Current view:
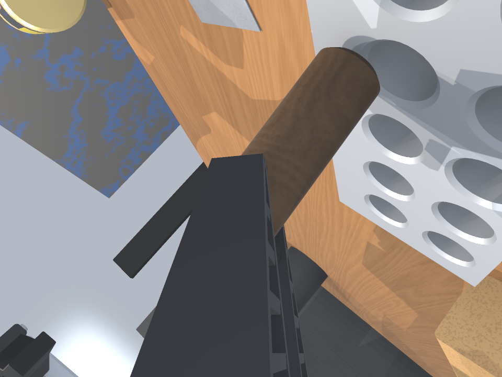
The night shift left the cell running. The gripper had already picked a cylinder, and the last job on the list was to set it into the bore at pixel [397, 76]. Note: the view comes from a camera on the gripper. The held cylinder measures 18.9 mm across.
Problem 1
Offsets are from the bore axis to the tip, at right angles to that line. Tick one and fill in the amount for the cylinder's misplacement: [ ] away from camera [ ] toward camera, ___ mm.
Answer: Away from camera, 4 mm
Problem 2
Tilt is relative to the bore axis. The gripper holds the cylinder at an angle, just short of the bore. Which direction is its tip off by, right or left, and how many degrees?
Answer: Left, 4 degrees
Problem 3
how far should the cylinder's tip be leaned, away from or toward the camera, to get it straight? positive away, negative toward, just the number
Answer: +5°
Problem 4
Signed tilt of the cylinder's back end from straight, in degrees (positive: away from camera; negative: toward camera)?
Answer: +5°
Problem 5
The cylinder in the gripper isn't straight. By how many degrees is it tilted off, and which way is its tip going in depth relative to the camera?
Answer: 5°, tip toward the camera
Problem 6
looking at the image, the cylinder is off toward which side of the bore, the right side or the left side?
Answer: the left side
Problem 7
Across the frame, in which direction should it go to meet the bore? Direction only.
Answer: right
